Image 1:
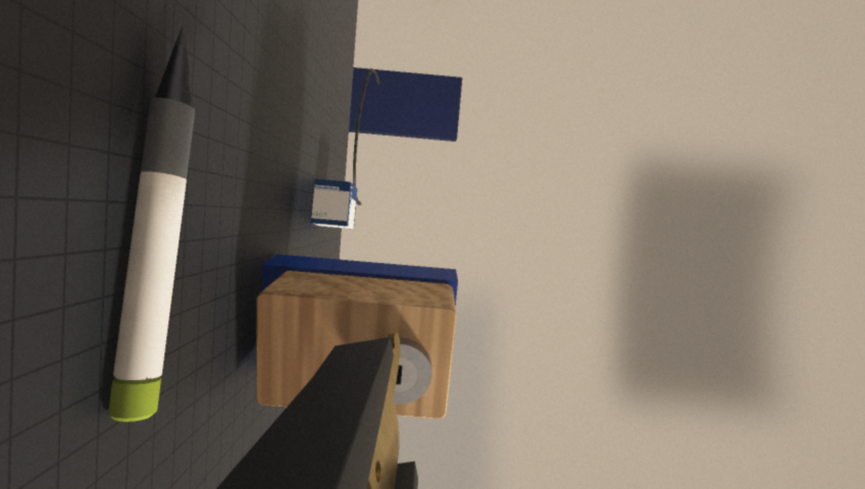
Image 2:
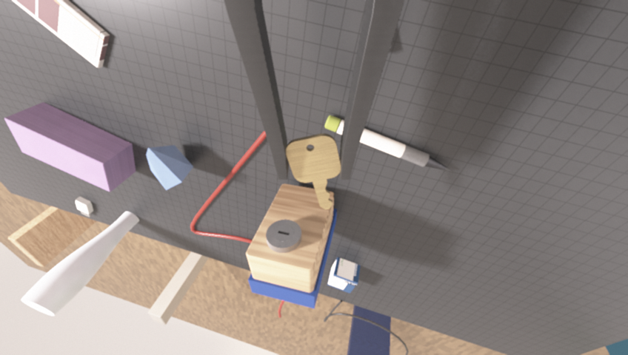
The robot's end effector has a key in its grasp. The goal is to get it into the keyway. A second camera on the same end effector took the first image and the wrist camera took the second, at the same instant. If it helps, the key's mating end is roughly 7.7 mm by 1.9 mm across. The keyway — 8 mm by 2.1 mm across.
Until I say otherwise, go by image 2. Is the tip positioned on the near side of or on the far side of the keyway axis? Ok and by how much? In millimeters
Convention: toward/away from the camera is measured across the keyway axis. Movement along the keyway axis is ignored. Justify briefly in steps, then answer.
Image 2: tip at [327, 208], keyway at [283, 233]
Image 1: tip at [395, 336], keyway at [398, 374]
Let g be the gap along the axis, d the offset away from image 2's camera, and s the offset to the right in image 2
s ≈ 28.4 mm
In image 2 it looks 10.6 mm out along the axis: 0.62 g + 0.78 d - 0.1 s = 10.6
In image 1 it looks -2.5 mm across the axis (right is positive): -0.93 d - 0.37 s = -2.5
Solving: g = 32.5 mm, d = -8.6 mm
Answer: 8.6 mm to the near side
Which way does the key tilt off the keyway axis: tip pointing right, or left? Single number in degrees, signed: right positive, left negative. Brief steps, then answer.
Tip at [327, 208]
30 mm back along its center line: [316, 166]
If it were straight, that would be at [329, 168]
The difference has a component of 12.9 px left
At about 1.92 px/mm, that's 12.9 / 1.92 = 6.7 mm
Its back end leans asin(6.7 / 30) = 13° that way, so its tip points right
Answer: 13
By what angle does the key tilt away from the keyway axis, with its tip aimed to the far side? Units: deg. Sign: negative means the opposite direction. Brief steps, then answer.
Tip at [327, 208]
30 mm back along its center line: [316, 166]
If it were straight, that would be at [329, 168]
The difference has a component of 3.2 px to the far side
At about 1.19 px/mm, that's 3.2 / 1.19 = 2.7 mm
Its back end leans asin(2.7 / 30) = 5° that way, so its tip points to the near side
Answer: -5
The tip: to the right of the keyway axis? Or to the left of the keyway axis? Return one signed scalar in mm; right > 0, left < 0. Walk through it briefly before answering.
Tip at [327, 208], keyway at [283, 233]
Gap along the axis ≈ 32.2 mm
Pushed straight in, it lands at [325, 241]
Its miss has a component of 41.8 px right
Scale that way ≈ 1.47 px/mm
Offset = 41.8 / 1.47 = 28.4 mm
Answer: 28.4
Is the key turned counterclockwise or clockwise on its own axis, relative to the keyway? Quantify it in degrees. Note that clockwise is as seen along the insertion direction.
14° counterclockwise
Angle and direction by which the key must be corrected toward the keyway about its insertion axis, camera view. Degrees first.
14° clockwise
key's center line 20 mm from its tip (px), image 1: [386, 388]
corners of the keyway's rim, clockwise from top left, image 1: [396, 364], [402, 365], [400, 384], [395, 384]
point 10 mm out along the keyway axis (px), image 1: [396, 389]
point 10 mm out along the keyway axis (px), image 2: [282, 223]
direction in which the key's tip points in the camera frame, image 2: [0.23, 0.79, 0.57]
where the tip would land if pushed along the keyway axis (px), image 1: [402, 298]
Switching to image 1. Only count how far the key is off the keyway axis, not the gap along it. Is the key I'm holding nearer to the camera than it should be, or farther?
It's nearer than it should be.
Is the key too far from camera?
No
